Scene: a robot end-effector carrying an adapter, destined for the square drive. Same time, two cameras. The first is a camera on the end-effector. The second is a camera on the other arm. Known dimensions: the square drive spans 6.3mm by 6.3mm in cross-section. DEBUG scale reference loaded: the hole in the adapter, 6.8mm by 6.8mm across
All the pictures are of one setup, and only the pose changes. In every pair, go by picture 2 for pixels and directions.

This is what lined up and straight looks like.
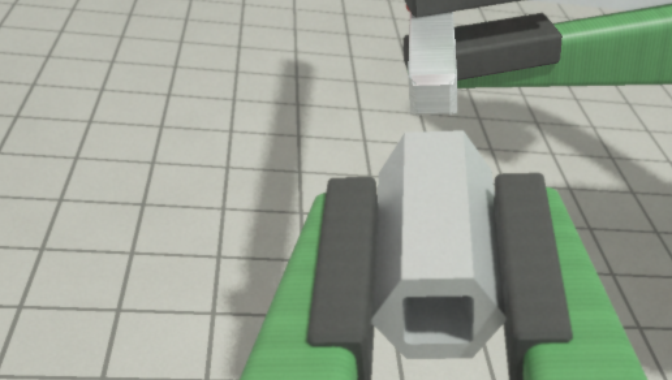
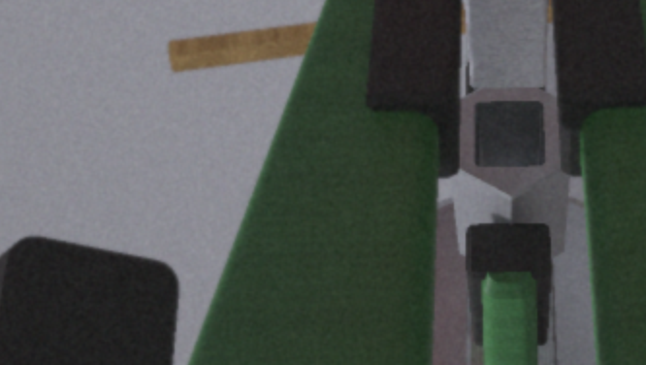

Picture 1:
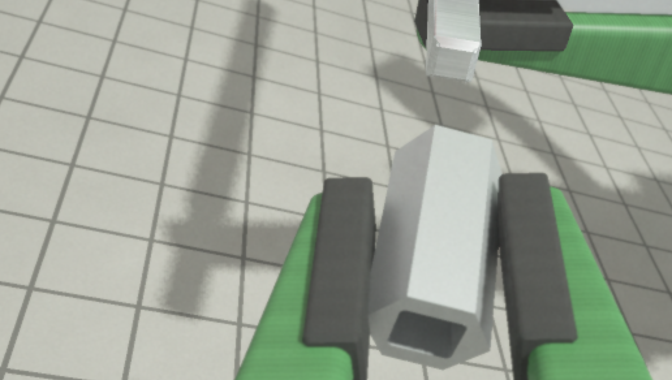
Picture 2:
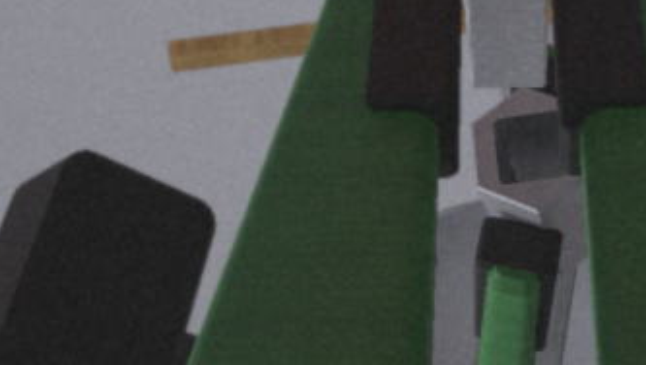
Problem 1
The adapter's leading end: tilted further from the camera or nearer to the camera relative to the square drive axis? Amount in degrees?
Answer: 4.6° nearer

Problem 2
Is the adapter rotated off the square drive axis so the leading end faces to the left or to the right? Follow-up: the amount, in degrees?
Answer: 7.6° left

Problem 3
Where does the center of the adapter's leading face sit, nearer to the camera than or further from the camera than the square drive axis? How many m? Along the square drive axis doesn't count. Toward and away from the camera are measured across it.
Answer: 0.0001 m further
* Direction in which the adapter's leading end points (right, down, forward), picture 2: [-0.17, -0.51, -0.84]

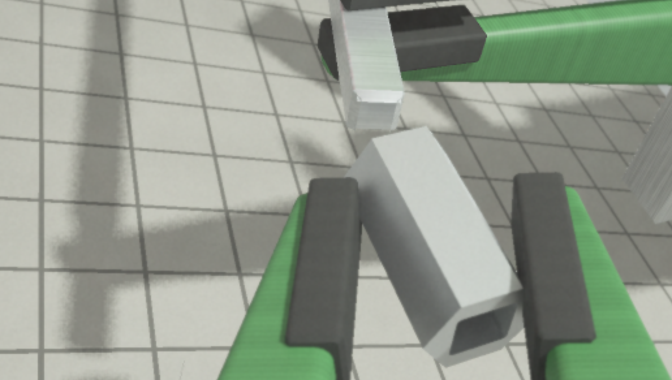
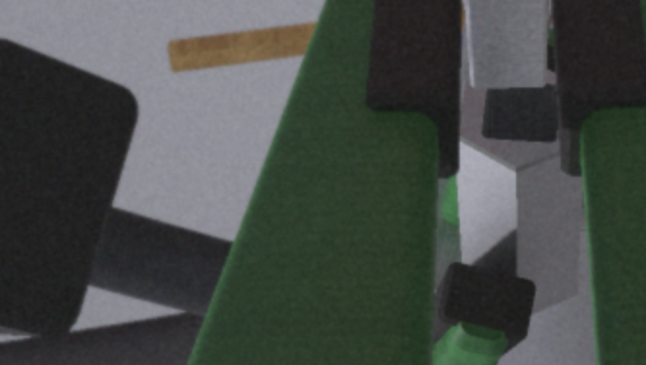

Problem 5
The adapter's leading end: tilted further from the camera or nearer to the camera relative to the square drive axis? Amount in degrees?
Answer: 14.6° further

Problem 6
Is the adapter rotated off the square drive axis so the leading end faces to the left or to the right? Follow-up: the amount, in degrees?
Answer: 0.0°

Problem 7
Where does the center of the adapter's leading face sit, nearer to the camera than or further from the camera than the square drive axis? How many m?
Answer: 0.0014 m nearer
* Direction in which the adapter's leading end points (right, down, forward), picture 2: [-0.03, -0.77, -0.64]
